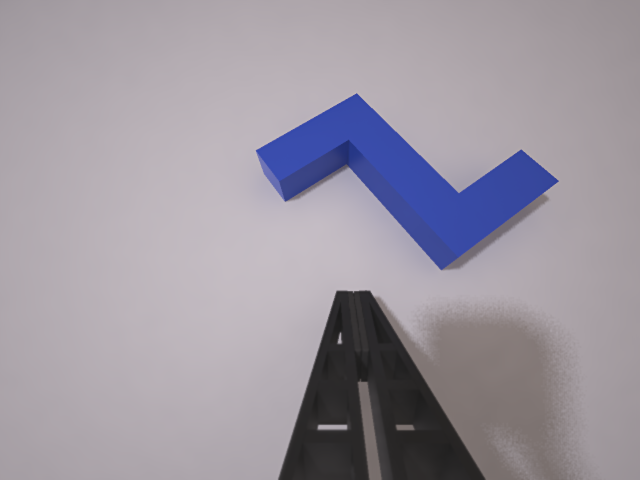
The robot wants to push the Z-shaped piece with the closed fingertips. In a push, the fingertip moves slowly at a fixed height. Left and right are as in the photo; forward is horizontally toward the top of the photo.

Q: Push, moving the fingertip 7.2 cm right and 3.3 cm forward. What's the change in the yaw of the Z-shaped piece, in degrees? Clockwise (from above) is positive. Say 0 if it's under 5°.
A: -24

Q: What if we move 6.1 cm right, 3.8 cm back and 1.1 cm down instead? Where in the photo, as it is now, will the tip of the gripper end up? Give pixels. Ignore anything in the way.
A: (511, 408)
